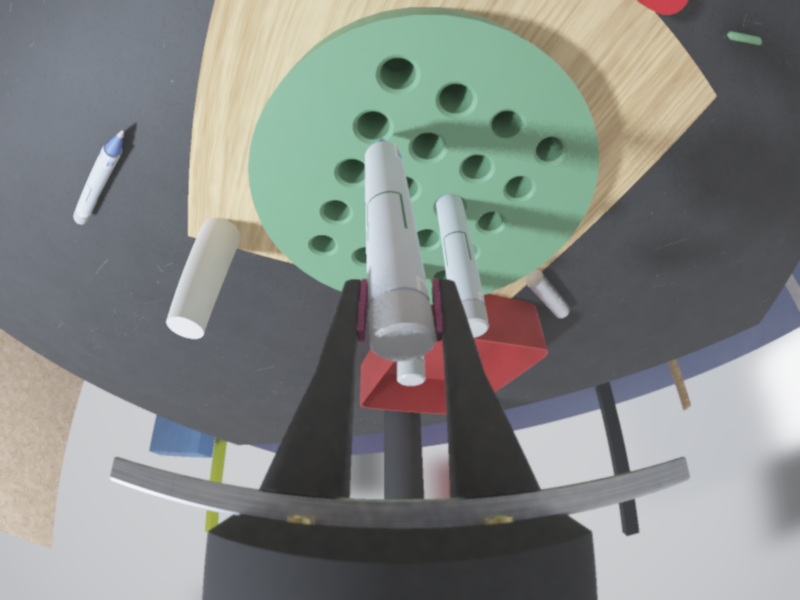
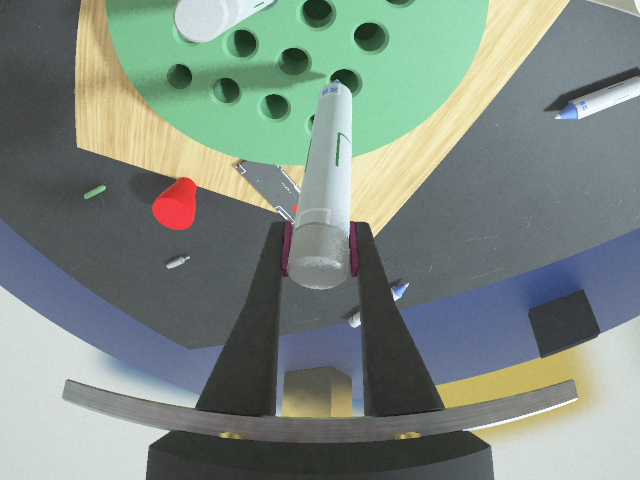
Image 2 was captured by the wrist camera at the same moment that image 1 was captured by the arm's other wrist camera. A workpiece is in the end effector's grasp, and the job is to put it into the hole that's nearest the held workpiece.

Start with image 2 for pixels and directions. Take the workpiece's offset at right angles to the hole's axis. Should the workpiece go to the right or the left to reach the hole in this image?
The right
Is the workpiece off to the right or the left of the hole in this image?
The left
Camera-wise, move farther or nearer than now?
Farther
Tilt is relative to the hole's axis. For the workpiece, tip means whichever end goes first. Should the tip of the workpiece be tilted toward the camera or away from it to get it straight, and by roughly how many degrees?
Away from the camera, 4°
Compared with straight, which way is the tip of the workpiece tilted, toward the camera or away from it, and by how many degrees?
Toward the camera, 4°
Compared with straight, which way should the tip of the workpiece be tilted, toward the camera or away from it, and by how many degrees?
Away from the camera, 4°
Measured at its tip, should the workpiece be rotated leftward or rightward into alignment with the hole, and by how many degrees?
Leftward, 4°
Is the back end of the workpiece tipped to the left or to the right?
left
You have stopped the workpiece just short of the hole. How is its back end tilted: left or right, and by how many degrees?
Left, 4°
